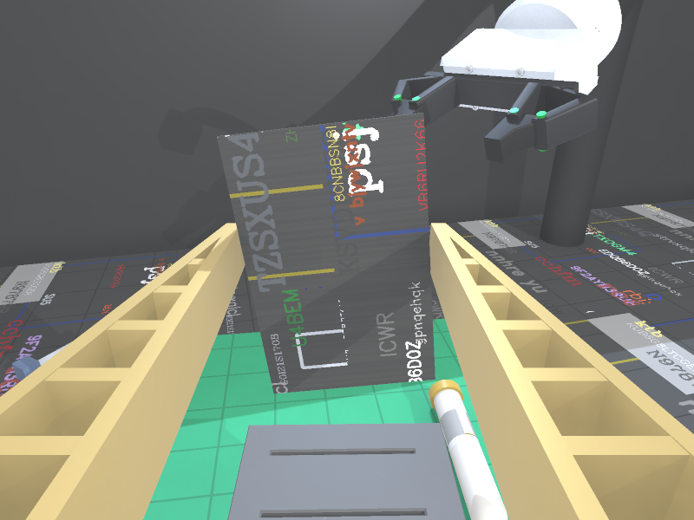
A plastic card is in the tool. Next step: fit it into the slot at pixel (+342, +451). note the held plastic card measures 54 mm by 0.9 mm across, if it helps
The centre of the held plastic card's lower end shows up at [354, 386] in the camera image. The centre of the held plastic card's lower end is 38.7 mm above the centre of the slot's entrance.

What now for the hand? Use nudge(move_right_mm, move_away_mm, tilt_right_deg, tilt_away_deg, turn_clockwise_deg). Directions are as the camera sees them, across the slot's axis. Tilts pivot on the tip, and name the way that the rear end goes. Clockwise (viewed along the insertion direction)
nudge(-4.0, 8.7, 6, 0, -1)

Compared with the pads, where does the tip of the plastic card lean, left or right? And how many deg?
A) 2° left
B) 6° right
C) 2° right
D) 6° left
B
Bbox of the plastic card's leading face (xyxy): [278, 378, 431, 393]
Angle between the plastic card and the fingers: 90°
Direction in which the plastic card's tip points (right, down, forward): [0.11, 0.90, 0.42]
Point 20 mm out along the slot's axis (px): [342, 411]
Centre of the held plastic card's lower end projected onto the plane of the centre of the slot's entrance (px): [353, 470]
